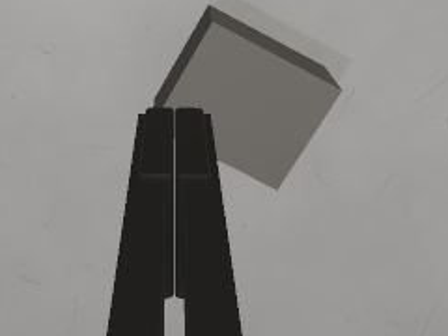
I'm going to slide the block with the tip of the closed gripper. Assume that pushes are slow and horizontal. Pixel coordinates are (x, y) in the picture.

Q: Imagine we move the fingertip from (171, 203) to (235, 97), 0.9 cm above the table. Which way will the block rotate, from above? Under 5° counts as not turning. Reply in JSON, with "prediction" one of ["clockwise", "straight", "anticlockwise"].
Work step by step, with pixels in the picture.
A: In the picture, it goes mostly up.
The center of mass is at (242, 94). Projected to the push's height, it's at (240, 89).
The push's line passes through the center of mass.
Pushing up, through the center of mass, slides it with almost no turn.
Answer: {"prediction": "straight"}
